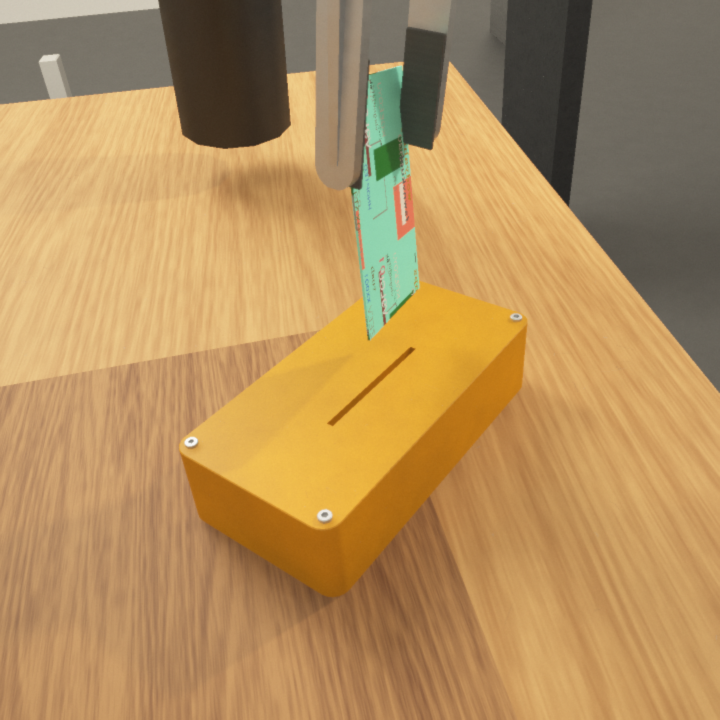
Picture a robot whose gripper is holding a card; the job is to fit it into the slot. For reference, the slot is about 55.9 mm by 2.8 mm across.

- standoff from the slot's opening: 25.9 mm
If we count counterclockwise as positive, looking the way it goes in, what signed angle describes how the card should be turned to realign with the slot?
-14.7°
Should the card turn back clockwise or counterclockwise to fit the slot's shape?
clockwise
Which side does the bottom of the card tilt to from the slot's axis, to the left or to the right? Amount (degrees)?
right, 2.4 degrees
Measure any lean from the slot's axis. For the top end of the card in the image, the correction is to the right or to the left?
right
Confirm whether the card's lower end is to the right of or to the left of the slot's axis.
right
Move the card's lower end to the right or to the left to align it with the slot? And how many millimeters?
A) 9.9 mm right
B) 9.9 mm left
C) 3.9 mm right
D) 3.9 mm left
B
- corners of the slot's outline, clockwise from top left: [326, 423], [410, 346], [416, 348], [332, 426]
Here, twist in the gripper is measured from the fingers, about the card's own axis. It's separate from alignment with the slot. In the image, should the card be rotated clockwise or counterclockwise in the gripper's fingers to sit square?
clockwise
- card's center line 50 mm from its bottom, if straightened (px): [390, 190]
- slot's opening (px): [373, 384]
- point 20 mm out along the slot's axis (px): [371, 343]
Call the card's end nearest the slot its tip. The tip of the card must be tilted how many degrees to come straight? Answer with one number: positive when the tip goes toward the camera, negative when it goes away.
-12.9°
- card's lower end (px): [395, 312]
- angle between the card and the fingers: 14.2 degrees
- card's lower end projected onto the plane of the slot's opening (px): [397, 366]
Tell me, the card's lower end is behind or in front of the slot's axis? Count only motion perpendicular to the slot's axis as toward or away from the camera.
behind
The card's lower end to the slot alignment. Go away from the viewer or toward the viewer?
toward
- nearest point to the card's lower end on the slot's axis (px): [370, 330]
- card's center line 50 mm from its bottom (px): [383, 181]
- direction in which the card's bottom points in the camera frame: [0.11, 0.90, 0.41]
